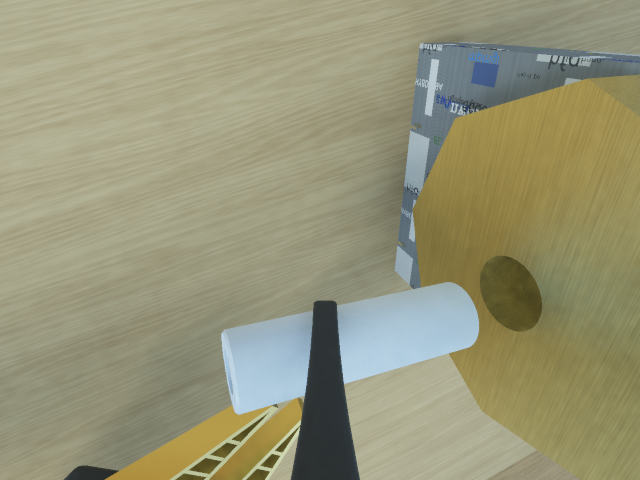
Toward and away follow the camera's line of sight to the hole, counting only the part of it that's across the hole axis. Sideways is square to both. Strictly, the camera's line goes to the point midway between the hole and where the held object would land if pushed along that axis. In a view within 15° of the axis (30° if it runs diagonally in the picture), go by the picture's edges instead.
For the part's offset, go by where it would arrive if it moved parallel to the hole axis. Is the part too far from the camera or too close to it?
Too far from the camera, by 11 mm.
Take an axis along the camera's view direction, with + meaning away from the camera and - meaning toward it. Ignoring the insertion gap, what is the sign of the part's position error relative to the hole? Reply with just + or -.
+
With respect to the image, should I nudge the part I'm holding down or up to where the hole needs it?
up
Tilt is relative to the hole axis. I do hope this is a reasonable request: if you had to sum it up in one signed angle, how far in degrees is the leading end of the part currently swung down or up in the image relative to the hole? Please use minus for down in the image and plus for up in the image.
-2°
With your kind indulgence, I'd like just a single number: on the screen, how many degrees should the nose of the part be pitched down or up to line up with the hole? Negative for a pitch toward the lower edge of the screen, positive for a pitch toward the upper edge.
+2°
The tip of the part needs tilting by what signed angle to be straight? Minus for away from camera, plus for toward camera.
+2°
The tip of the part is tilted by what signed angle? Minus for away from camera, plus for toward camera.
-2°
